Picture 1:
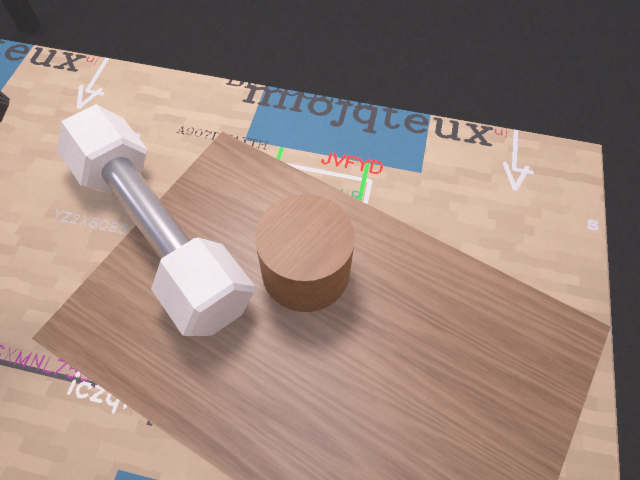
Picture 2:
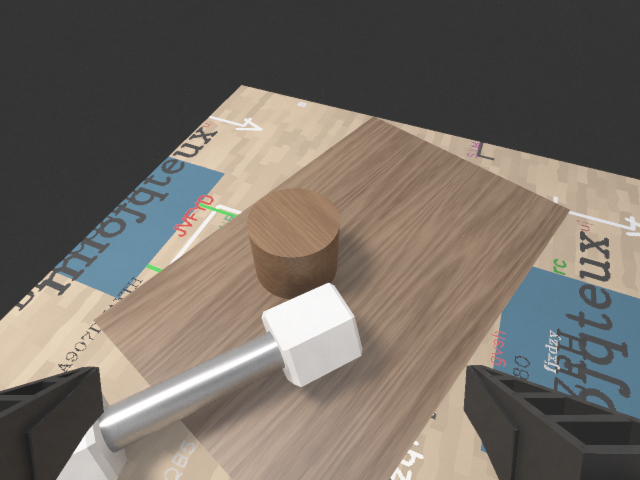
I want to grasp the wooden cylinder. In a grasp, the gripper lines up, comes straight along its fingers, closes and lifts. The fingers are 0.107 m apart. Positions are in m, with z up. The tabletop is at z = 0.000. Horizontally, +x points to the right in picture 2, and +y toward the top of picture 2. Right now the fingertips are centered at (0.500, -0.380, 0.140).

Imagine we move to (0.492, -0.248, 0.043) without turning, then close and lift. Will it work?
Yes.
